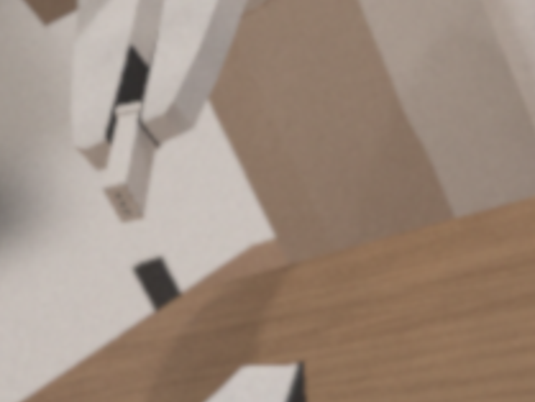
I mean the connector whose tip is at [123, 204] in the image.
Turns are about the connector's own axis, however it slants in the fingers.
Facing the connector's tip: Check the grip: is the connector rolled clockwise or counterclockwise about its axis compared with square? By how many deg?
Clockwise, 14°
